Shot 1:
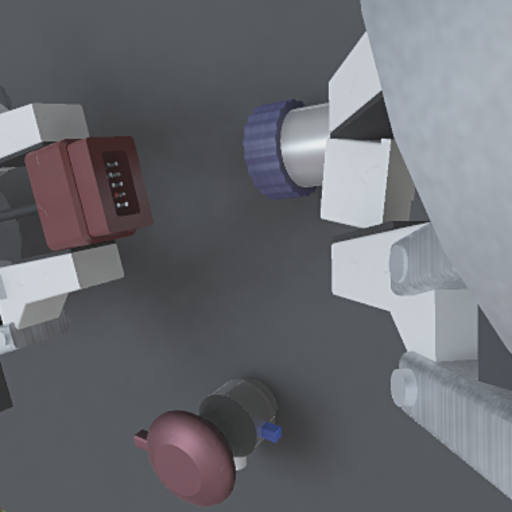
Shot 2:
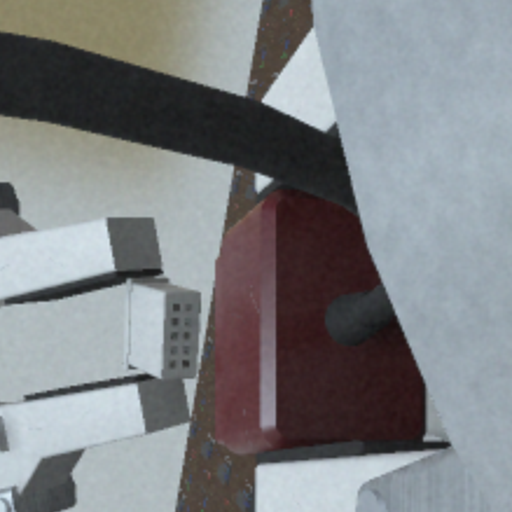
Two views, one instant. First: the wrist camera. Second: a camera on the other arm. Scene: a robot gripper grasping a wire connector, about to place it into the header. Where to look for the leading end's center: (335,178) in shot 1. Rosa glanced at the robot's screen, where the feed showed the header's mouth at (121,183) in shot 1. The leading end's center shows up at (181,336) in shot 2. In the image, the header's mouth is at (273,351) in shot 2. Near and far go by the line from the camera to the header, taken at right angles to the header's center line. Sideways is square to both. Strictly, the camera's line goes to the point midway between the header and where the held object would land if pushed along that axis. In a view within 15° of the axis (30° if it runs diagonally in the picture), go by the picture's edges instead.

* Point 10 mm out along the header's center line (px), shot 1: (149,175)
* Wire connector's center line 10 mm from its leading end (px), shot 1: (374,184)
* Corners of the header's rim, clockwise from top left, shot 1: (100,151), (125,150), (141,213), (117,217)
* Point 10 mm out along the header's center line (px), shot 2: (249,361)
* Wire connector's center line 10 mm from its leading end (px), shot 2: (156,327)
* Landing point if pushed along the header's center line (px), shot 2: (289,267)
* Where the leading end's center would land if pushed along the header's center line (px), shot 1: (138,223)
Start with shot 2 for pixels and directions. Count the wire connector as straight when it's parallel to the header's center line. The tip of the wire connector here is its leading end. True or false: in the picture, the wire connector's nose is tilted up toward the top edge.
False
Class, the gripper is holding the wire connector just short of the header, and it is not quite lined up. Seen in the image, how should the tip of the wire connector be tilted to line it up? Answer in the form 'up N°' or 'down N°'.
up 21°
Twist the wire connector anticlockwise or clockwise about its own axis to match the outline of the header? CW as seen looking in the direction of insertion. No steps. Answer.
Anticlockwise
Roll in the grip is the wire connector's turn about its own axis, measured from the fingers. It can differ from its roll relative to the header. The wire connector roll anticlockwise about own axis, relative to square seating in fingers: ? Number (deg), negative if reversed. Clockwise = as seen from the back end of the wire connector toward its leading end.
+8
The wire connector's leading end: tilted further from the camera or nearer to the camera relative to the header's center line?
Further
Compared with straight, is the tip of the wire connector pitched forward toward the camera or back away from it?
The tip is pitched back away from the camera.
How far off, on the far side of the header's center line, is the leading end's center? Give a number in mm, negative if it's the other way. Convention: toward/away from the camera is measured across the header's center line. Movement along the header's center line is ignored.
+7
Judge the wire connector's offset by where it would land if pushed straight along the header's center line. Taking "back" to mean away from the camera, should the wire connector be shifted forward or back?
forward
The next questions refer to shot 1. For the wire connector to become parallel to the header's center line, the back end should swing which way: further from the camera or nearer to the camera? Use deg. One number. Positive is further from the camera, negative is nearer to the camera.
+16
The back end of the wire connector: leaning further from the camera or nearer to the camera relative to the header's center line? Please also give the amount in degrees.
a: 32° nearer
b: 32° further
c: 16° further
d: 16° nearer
d
